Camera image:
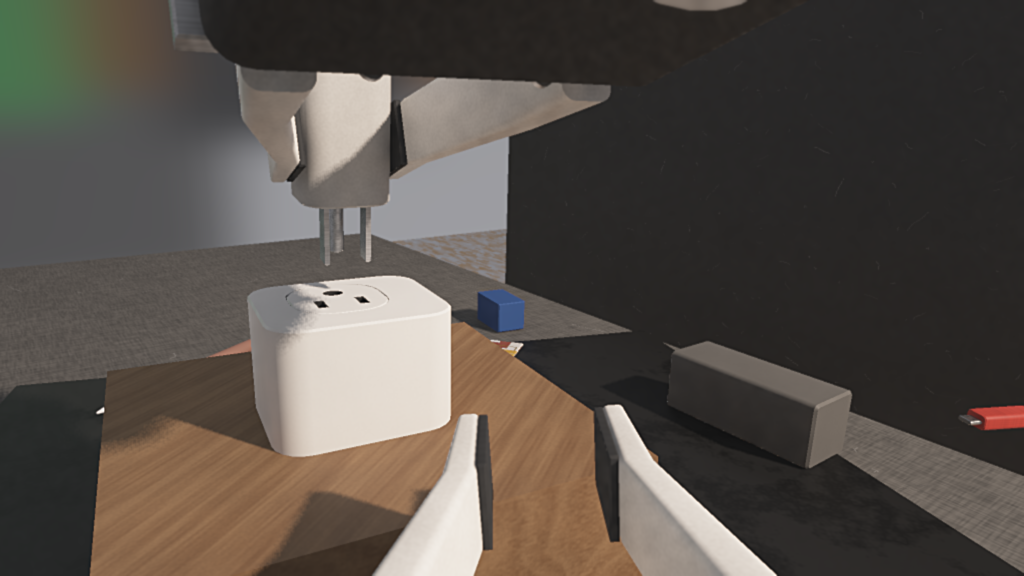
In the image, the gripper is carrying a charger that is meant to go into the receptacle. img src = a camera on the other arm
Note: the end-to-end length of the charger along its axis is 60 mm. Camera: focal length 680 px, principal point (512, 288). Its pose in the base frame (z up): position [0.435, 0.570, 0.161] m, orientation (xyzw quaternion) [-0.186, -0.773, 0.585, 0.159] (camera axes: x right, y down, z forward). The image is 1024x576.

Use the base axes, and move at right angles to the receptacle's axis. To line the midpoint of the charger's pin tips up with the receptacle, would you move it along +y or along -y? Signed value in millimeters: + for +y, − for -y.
+6
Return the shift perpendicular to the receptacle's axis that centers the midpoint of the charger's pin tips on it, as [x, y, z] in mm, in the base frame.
[3.1, 5.7, 0.0]
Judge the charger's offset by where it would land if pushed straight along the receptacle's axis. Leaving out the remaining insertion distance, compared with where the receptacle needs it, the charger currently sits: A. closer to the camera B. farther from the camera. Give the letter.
B
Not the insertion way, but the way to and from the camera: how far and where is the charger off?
6 mm too far from the camera
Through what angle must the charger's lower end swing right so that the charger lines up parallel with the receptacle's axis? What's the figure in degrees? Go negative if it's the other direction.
+1
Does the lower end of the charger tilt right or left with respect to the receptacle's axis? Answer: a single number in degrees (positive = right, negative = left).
-1
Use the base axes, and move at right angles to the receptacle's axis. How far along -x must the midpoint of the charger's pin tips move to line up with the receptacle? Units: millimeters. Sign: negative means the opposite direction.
-3
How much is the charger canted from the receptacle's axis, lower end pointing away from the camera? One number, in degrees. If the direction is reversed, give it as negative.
+5
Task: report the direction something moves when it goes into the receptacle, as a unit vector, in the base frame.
[0.00, 0.00, -1.00]
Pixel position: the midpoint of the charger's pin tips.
(341, 256)
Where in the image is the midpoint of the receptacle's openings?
(337, 297)
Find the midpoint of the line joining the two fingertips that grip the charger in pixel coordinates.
(334, 150)
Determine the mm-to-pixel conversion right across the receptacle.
3.3
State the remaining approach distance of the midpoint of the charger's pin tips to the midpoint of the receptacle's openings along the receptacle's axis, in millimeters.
12 mm
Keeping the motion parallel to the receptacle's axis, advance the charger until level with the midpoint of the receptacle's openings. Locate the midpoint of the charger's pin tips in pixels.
(342, 292)
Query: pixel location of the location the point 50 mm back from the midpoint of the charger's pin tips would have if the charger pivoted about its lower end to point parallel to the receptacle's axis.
(334, 93)
